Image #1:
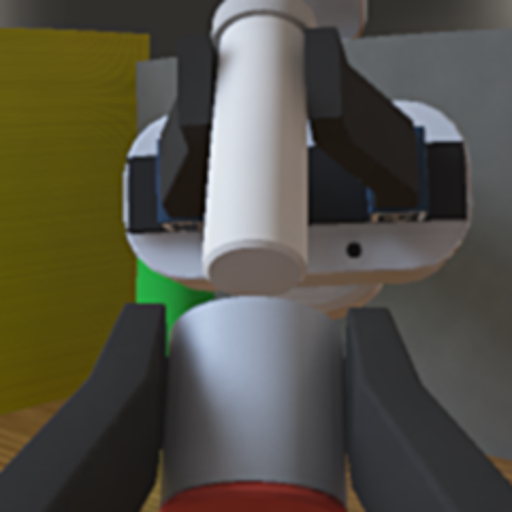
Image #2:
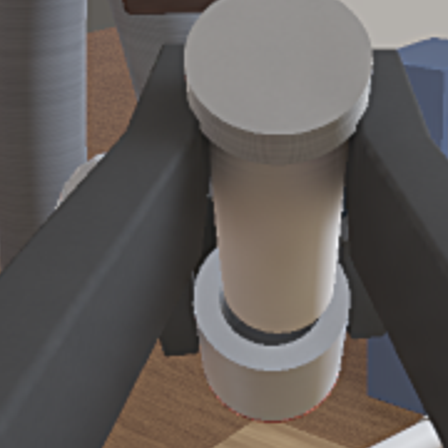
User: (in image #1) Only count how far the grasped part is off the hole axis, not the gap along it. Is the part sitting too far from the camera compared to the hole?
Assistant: Yes
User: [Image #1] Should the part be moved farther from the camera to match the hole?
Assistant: No
